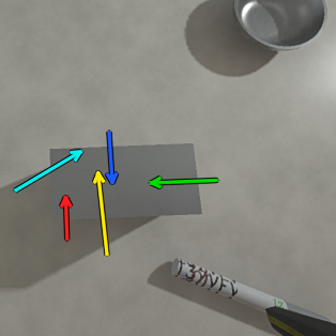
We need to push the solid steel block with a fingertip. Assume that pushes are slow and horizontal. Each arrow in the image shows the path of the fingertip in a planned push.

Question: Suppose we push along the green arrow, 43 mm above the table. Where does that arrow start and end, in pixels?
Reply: From [216, 180] to [151, 182]

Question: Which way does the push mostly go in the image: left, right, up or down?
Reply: left

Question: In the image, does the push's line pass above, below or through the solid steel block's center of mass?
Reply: Through it

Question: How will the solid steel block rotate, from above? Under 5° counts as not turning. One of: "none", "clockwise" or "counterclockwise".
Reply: none
